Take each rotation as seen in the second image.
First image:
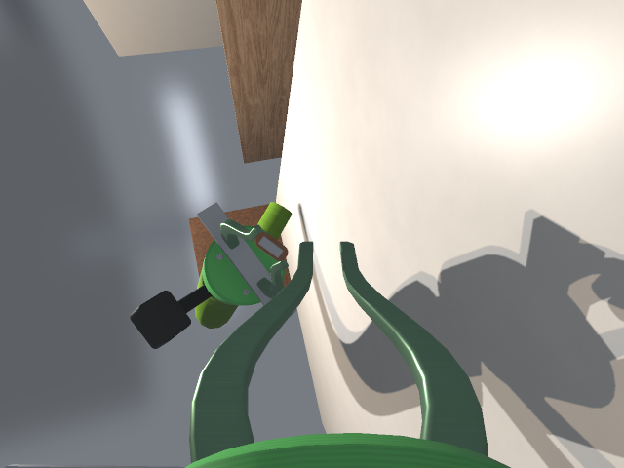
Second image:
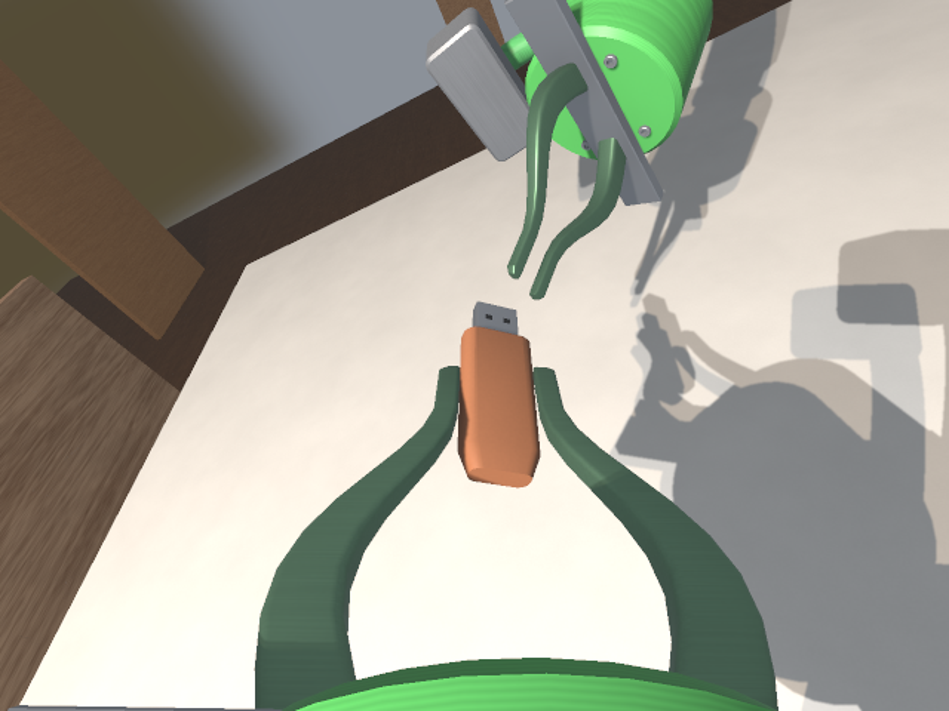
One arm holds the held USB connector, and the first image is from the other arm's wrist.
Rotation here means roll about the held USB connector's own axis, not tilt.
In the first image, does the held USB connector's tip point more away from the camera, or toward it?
toward

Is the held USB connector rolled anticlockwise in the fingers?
no
